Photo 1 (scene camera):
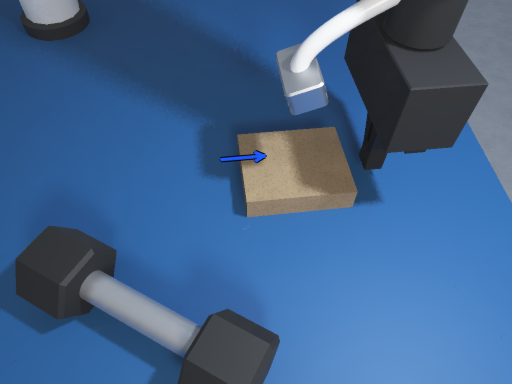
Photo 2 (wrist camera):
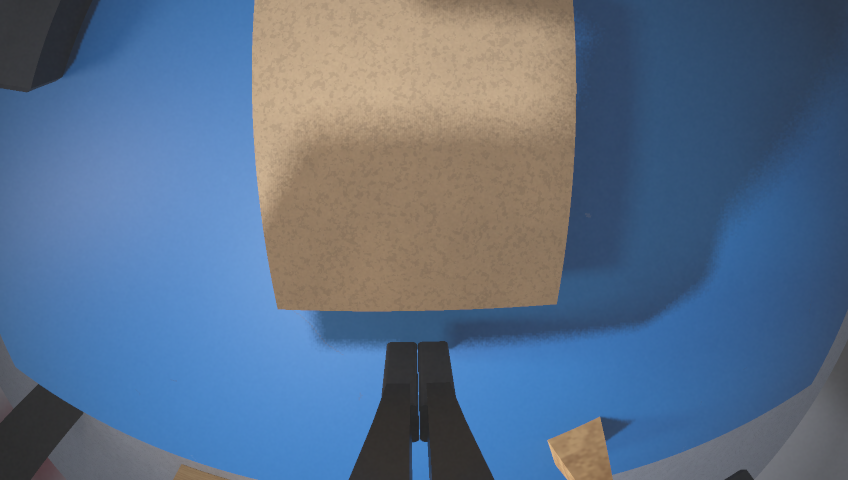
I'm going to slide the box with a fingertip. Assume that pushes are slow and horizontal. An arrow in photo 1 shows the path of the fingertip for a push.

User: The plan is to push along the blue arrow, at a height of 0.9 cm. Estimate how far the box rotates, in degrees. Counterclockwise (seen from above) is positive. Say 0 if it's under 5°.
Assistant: -10
